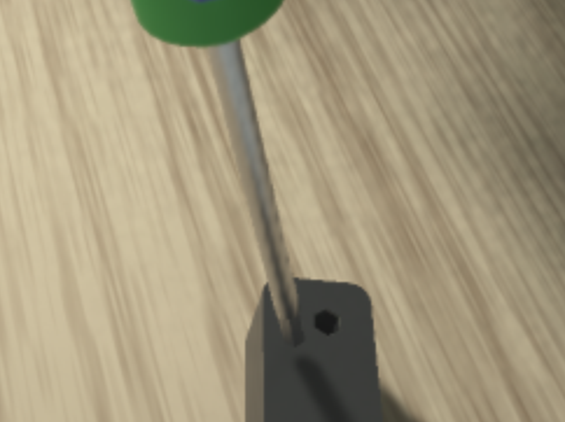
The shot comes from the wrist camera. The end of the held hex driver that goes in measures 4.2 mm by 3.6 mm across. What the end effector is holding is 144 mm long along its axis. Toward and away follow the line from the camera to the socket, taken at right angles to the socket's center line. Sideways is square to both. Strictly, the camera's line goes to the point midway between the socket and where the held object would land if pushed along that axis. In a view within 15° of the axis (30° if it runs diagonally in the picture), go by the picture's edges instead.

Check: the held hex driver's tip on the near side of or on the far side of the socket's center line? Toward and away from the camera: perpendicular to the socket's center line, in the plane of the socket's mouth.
near side

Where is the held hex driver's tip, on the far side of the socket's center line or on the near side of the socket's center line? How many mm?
near side, 8 mm

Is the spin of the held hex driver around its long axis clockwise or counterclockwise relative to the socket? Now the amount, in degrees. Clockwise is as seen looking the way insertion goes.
Unclear from this view: somewhere between 11 degrees clockwise and 18 degrees counterclockwise. A closer look or another angle would help.

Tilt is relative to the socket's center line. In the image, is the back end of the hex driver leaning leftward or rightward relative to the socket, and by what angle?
Leftward, 17°

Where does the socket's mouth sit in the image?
(327, 322)

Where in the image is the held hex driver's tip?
(294, 337)

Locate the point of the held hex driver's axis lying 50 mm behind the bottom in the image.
(251, 161)

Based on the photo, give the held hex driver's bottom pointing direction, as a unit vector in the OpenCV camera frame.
[0.19, 0.62, 0.76]

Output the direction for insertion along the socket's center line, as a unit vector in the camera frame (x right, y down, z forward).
[-0.13, 0.62, 0.78]

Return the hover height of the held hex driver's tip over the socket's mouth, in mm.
3 mm

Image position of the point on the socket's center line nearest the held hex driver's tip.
(331, 313)

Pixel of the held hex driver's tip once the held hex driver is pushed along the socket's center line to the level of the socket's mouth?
(290, 346)
